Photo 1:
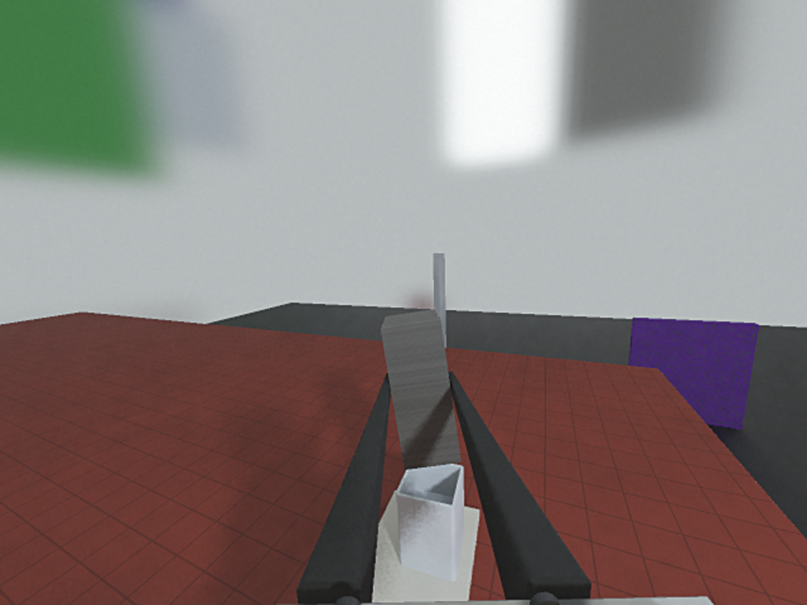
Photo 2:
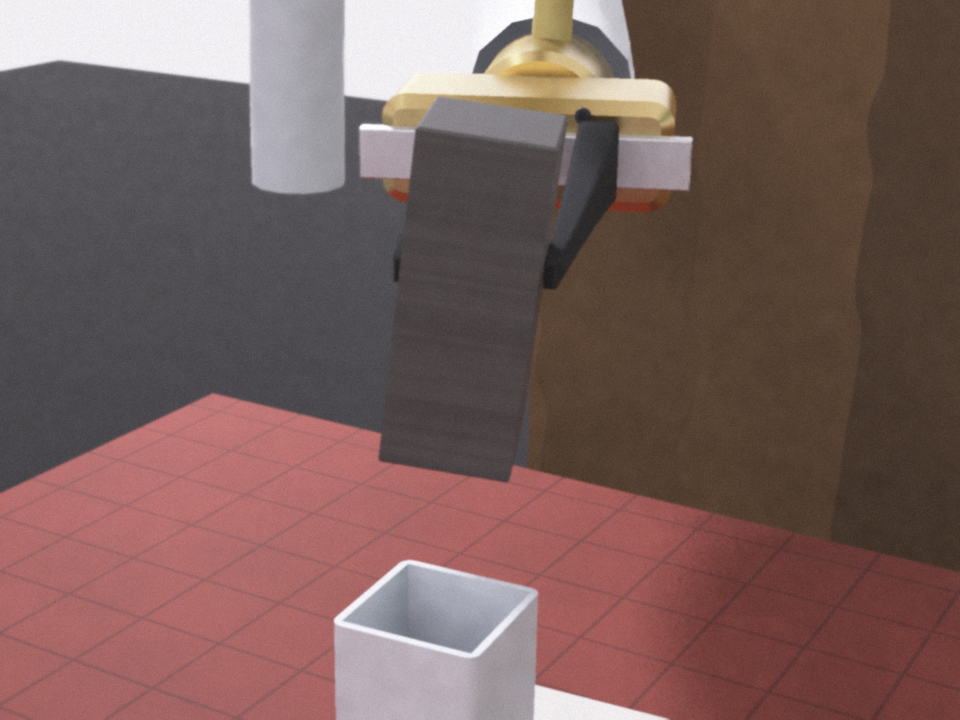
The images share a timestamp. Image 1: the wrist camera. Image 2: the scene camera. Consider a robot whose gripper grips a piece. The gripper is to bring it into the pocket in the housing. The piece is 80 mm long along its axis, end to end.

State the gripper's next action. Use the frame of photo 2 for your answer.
Swing the piece's tail end 6° left and 3° away from the camera, pivoting on its tip. Turn it 19° clockwise, as seen from its tail end. Move the piece 3.1 mm left and 17.1 mm toward the camera. Then guide it straight in.

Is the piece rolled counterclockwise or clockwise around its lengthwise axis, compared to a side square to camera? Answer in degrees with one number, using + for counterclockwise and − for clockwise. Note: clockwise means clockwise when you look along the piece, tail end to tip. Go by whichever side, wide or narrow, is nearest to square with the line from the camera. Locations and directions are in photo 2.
-5
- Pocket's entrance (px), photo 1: (431, 479)
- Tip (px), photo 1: (430, 449)
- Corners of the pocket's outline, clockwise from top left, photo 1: (414, 458), (461, 467), (452, 505), (398, 492)
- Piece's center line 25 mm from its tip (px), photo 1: (424, 410)
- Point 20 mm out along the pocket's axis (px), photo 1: (430, 452)
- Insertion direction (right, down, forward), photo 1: [0.04, 0.98, 0.18]
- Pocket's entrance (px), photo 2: (437, 606)
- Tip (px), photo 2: (452, 445)
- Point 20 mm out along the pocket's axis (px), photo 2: (438, 529)
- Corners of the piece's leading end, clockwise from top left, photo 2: (401, 411), (518, 430), (506, 482), (381, 461)
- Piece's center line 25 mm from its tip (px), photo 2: (464, 350)
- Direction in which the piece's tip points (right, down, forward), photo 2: [-0.12, 0.91, 0.39]
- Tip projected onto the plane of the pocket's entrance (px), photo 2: (450, 573)
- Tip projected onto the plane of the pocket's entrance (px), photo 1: (432, 500)

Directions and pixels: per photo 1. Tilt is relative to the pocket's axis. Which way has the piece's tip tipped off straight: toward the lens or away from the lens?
Toward the lens, by 2°.

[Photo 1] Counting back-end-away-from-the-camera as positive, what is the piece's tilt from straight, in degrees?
2 degrees
